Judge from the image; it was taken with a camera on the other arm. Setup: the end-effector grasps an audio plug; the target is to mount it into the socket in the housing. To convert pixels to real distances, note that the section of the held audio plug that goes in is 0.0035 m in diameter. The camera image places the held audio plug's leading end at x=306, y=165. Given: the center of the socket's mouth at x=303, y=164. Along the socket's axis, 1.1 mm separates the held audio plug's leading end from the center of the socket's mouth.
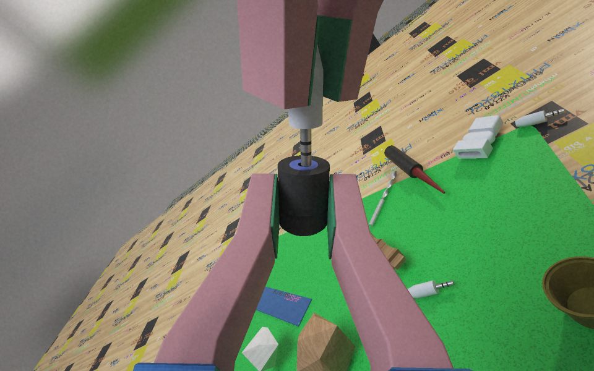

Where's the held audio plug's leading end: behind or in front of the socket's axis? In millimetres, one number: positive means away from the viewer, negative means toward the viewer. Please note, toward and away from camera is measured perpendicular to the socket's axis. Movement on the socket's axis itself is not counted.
-3
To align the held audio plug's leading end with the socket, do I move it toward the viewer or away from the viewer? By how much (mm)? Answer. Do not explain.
Away, 3 mm
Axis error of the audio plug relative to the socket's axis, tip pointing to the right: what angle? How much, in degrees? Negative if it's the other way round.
1
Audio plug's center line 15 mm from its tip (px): x=305, y=120
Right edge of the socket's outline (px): x=309, y=164
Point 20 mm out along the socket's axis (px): x=304, y=104
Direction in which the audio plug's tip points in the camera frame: [0.02, 0.88, 0.48]
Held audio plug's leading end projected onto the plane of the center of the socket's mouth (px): x=306, y=168
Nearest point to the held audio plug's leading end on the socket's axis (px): x=303, y=161
